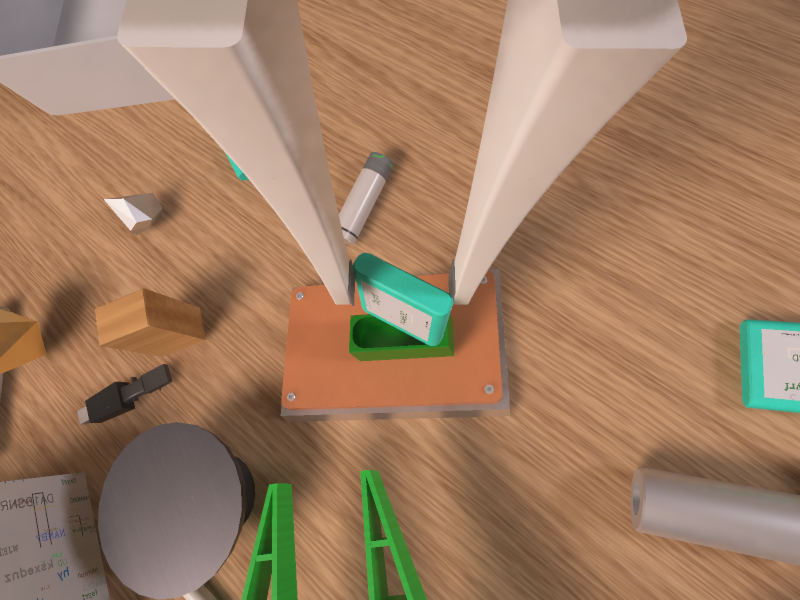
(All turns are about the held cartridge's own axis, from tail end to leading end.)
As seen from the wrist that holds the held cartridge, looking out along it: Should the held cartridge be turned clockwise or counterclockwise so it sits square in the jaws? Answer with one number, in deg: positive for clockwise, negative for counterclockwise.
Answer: -28

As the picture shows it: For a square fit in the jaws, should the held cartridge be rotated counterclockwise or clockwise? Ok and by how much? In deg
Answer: Counterclockwise, 28°
